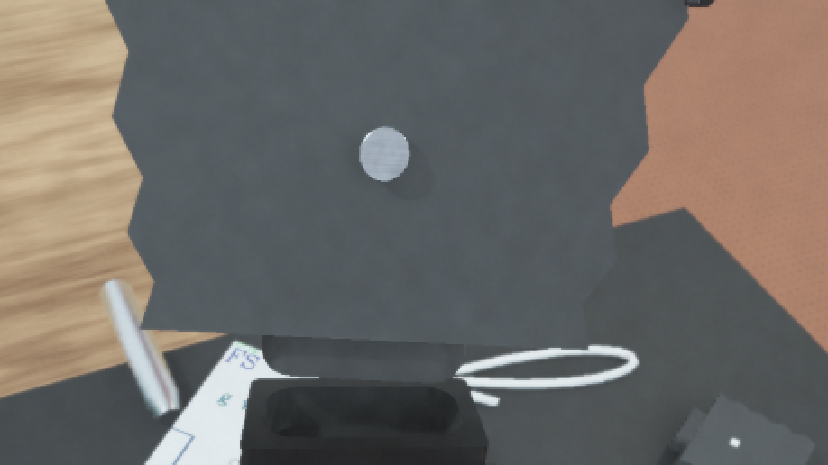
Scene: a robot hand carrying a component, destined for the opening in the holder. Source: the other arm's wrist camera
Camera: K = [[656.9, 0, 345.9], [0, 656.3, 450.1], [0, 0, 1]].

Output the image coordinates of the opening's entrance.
(361, 410)
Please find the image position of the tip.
(361, 358)
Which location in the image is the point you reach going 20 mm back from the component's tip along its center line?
(372, 219)
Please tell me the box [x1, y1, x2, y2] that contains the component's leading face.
[267, 337, 455, 382]
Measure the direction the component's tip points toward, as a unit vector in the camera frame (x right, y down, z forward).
[-0.06, 0.82, 0.57]
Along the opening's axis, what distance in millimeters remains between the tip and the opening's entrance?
7.1 mm
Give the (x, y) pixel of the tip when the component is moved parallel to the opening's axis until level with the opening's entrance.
(360, 400)
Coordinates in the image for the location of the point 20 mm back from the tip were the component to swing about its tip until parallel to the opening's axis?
(365, 220)
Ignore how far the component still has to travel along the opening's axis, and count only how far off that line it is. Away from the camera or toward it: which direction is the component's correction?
Toward the camera.
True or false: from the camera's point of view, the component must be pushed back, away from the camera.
False
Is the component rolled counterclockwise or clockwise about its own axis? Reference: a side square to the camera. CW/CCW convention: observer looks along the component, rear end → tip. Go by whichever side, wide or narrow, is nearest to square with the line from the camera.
Counterclockwise
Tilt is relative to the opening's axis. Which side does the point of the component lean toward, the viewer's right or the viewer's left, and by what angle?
The viewer's left, 2.6°
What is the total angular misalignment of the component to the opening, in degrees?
2.8°
